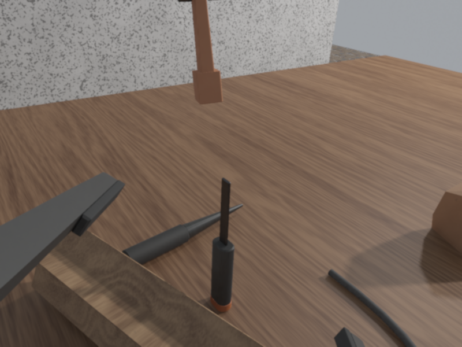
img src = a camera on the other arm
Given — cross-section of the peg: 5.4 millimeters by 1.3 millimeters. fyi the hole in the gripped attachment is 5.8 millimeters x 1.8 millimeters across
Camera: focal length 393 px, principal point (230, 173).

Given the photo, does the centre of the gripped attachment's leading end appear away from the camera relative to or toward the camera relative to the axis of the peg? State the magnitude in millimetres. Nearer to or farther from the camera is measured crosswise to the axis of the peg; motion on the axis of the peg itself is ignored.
away, 14.4 mm
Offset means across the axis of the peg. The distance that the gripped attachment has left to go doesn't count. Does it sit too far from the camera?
Yes.
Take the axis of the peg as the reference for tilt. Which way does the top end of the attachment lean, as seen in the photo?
Left
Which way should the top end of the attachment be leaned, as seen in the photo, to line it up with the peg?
Right
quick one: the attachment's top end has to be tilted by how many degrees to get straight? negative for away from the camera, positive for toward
+8°
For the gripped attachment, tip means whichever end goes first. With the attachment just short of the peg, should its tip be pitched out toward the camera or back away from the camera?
Back away from the camera
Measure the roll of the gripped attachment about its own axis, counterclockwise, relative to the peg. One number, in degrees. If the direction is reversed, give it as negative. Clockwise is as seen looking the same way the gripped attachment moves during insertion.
-23
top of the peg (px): (226, 179)
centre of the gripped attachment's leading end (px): (208, 100)
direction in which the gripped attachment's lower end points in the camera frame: [0.08, 0.93, 0.35]
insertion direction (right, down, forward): [-0.04, 0.88, 0.48]
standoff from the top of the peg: 29.8 mm
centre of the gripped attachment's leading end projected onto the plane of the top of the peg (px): (207, 163)
